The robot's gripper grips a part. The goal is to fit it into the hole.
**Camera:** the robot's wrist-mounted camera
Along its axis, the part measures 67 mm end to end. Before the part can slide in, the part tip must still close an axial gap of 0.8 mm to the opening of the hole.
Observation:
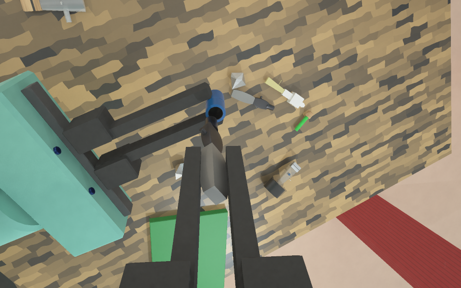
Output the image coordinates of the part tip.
(210, 121)
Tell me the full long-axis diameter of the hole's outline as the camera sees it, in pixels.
14
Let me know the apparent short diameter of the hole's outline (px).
12
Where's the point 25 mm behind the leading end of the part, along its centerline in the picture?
(212, 142)
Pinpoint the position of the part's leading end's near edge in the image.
(210, 115)
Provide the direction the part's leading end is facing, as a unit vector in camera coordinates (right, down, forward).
[-0.09, -0.53, 0.84]
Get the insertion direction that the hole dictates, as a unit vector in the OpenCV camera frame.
[-0.06, -0.54, 0.84]
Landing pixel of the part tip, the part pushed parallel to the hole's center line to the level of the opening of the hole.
(210, 120)
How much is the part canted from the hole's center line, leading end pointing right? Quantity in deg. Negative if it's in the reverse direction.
-1
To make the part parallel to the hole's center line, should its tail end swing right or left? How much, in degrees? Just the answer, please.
1° left
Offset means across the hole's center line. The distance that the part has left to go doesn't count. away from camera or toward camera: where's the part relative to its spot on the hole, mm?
away from camera, 5 mm
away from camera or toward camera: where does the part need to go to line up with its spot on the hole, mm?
toward camera, 5 mm
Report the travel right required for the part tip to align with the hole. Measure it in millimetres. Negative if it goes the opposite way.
3
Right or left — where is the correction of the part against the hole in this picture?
Right
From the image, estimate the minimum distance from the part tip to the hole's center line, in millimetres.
6
